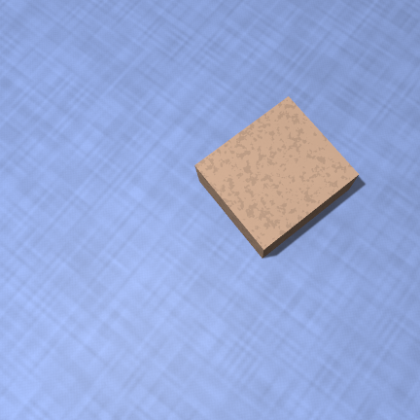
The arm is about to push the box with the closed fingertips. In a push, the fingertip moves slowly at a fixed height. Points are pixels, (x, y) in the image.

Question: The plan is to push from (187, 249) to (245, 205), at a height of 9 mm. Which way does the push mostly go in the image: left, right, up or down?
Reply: right

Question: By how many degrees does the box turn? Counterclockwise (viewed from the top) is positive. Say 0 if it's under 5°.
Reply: 0
